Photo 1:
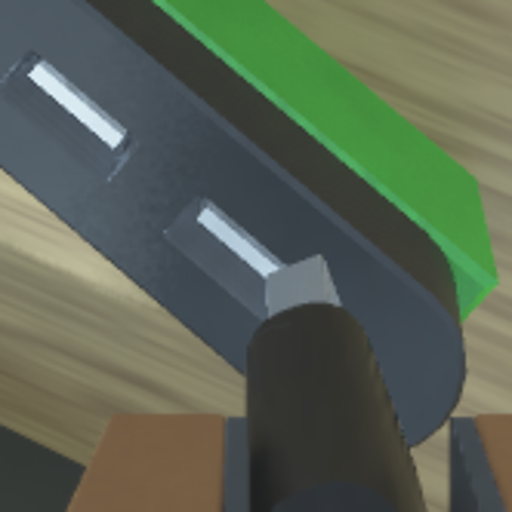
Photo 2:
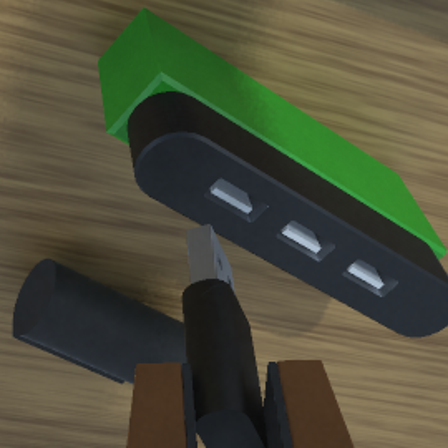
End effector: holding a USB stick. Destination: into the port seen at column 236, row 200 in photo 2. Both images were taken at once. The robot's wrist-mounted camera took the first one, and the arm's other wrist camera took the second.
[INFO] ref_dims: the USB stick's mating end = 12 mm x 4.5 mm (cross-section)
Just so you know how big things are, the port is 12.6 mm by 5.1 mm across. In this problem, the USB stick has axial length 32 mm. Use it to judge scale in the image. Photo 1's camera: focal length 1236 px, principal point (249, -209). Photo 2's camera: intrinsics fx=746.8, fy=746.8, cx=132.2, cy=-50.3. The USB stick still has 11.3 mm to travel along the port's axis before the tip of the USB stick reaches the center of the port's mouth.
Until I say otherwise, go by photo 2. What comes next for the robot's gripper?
Tilt the USB stick's rear end 7 degrees right, pivoting on its leading end. Turn it 30 degrees counterclockwise, as seen from its rear end. Shift the USB stick 7.2 mm right and 2.3 mm away from the camera. Then slide it straight in.
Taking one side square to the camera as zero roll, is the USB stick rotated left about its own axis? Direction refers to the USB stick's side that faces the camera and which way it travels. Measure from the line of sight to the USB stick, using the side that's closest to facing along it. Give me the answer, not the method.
yes
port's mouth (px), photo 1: (237, 262)
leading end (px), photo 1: (321, 337)
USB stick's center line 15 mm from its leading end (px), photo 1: (335, 444)
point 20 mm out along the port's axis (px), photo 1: (204, 390)
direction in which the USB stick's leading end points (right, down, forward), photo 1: [0.00, 0.00, 1.00]
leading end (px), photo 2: (208, 248)
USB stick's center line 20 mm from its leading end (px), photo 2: (222, 357)
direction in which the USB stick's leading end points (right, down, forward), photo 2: [-0.01, -0.46, 0.89]
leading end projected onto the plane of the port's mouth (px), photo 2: (196, 202)
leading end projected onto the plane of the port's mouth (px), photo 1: (327, 270)
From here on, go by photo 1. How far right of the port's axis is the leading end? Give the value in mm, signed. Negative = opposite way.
+7.5
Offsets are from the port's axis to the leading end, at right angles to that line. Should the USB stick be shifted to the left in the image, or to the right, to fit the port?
It should be shifted to the left.
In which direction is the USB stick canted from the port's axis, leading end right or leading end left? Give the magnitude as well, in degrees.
5 degrees left
